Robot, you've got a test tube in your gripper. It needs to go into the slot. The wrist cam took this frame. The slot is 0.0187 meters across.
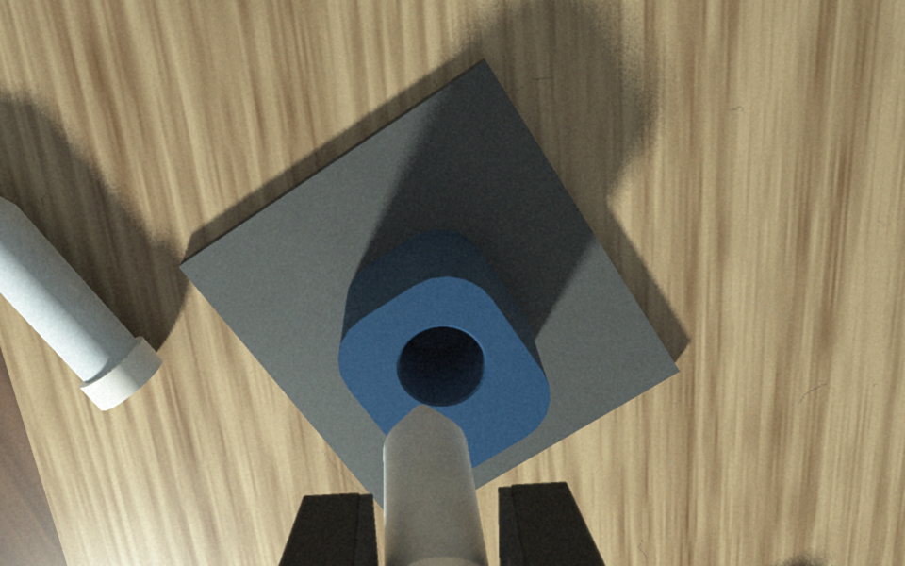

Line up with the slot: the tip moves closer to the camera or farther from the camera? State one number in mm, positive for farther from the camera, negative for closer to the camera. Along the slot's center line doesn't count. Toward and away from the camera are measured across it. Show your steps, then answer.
Tip at [422, 413], slot at [442, 366]
Gap along the axis ≈ 18.7 mm
Pushed straight in, it lands at [420, 369]
Its miss has a component of 0.7 px farther from the camera
Scale that way ≈ 4.13 px/mm
Offset = 0.7 / 4.13 = 0.2 mm
So: -0.2
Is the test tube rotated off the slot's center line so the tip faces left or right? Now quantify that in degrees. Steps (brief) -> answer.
Tip at [422, 413]
30 mm back along its center line: [430, 502]
If it were straight, that would be at [426, 505]
The difference has a component of 3.9 px right
At about 6.06 px/mm, that's 3.9 / 6.06 = 0.6 mm
Its rear end leans asin(0.6 / 30) = 1° that way, so its tip points left
So: Left, 1°
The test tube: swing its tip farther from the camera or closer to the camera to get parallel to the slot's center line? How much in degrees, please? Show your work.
If it were straight, the test tube would be seen about 30° from end-on
It's seen about 29° from end-on
Its rear end leans 30 - 29 = 1° closer to the camera, so its tip points farther from the camera
So: Closer, 1°
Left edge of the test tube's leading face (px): [412, 413]
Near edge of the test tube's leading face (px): [421, 404]
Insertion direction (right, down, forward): [-0.06, -0.37, 0.93]
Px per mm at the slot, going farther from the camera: 4.1
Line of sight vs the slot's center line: 27°
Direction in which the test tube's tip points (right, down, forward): [-0.08, -0.36, 0.93]
